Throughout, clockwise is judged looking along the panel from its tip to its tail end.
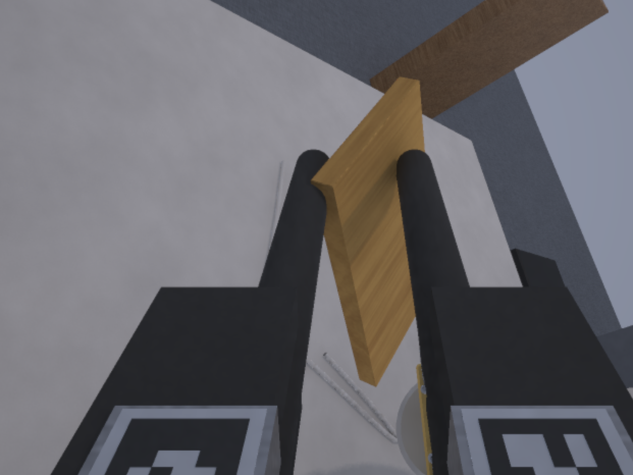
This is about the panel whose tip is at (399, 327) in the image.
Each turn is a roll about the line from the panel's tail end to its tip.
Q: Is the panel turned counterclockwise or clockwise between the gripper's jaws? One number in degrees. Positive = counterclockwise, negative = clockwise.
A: 29
